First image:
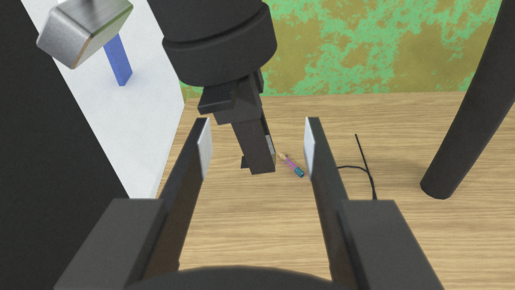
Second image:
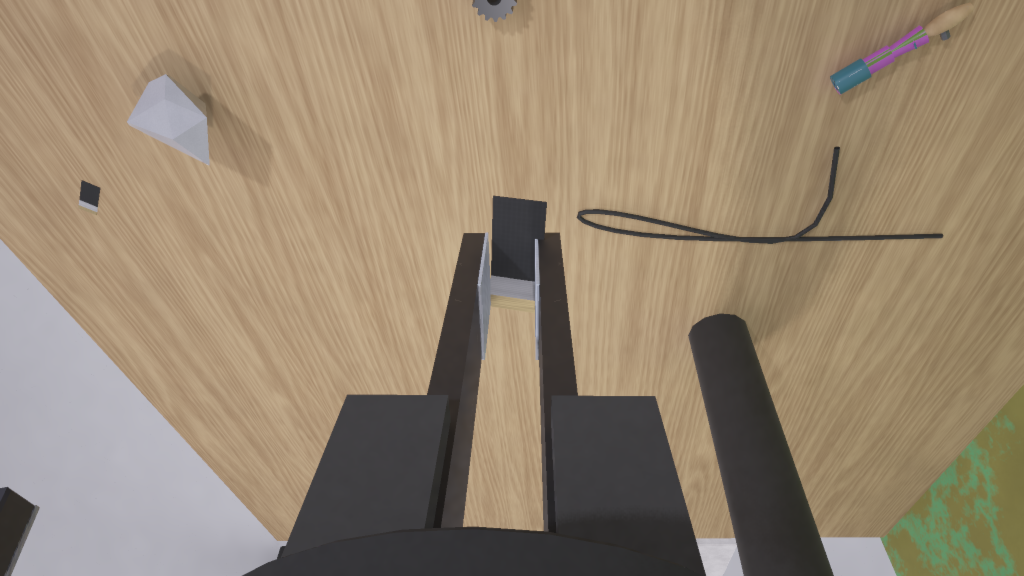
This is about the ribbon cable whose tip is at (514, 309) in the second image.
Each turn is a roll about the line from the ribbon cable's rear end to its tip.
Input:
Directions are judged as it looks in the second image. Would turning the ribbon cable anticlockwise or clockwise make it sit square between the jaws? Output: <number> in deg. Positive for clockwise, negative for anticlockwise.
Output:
-11
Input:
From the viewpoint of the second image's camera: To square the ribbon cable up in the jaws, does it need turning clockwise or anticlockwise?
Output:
anticlockwise
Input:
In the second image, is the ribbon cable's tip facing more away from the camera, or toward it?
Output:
away
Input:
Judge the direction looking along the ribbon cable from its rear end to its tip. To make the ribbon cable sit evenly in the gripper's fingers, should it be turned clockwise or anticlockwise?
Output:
anticlockwise
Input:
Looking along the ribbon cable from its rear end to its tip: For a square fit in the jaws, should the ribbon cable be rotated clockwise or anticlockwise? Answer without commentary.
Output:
anticlockwise
